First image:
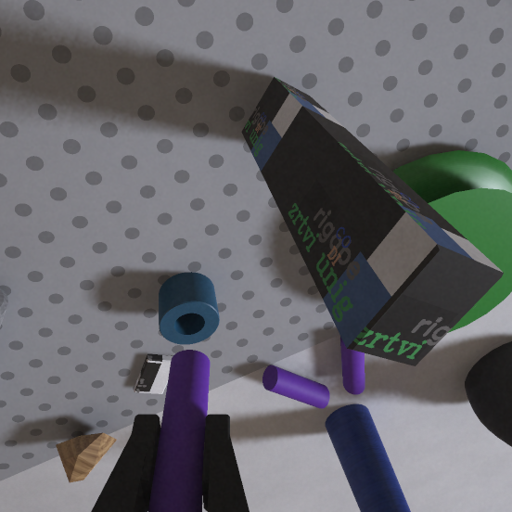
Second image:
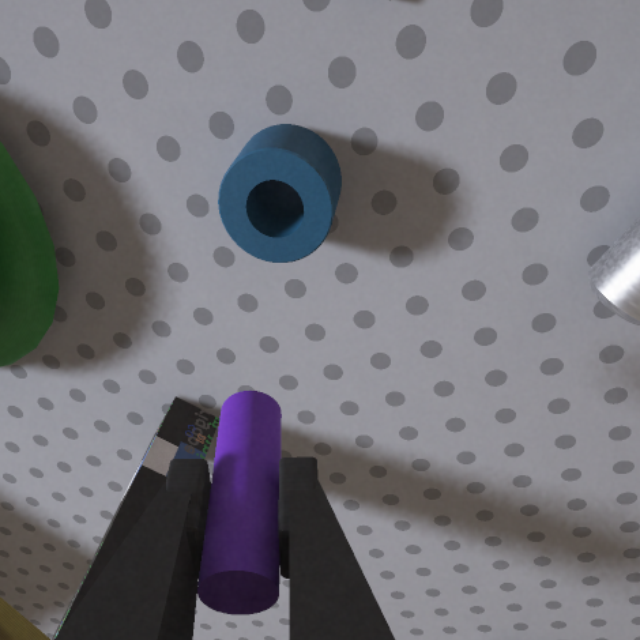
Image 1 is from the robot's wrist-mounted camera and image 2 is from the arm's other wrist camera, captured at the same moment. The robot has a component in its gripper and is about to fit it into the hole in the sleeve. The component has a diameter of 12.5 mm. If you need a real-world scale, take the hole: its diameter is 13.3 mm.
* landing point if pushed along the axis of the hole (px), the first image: x=183, y=276
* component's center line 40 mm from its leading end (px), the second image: x=238, y=585
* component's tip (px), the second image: x=251, y=413
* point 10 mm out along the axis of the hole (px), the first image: x=191, y=344
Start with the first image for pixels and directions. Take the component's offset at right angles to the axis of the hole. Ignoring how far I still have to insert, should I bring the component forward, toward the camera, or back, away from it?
I should bring it back.
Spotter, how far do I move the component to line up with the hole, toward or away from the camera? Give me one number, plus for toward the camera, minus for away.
-27.6 mm
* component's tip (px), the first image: x=190, y=362
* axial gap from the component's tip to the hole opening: 38.2 mm
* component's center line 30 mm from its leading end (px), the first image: x=179, y=472
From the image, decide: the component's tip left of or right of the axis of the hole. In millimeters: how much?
left, 1.0 mm
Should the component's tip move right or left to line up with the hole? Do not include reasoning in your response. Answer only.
right
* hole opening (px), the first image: x=189, y=324
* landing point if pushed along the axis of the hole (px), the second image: x=283, y=315
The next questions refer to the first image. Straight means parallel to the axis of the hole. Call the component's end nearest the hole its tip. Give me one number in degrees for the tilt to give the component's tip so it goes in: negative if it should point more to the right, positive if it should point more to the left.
+10°
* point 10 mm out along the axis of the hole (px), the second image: x=265, y=228
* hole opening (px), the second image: x=274, y=209
